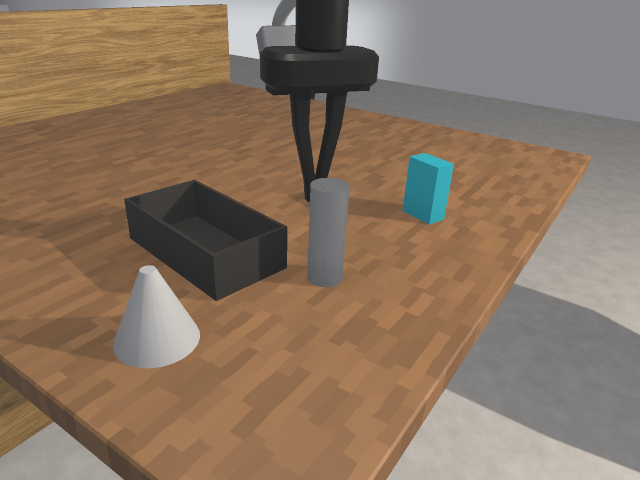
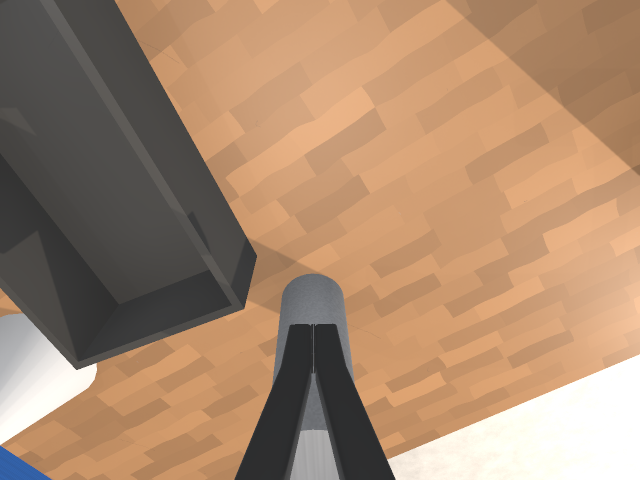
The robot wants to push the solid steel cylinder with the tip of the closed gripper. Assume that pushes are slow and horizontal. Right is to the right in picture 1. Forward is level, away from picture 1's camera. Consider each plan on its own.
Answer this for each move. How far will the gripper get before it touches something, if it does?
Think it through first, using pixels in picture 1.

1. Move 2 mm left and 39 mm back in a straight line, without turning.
Path of the gripper's tip: (314, 199) to (312, 215)
Height above the table: 73 mm to 73 mm
After 15 mm, a finger hits the solid steel cylinder at (321, 178).
Answer: About 15 mm

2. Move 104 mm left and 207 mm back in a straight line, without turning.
Path of the gripper's tip: (314, 199) to (152, 321)
Height above the table: 73 mm to 73 mm
After 19 mm, a finger hits the solid steel cylinder at (319, 178).
Answer: About 19 mm

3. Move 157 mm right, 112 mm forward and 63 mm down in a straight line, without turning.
Path of the gripper's tip: (314, 199) to (435, 213)
Height above the table: 73 mm to 10 mm
After 168 mm, a finger hits the tall block at (436, 166).
Answer: About 168 mm
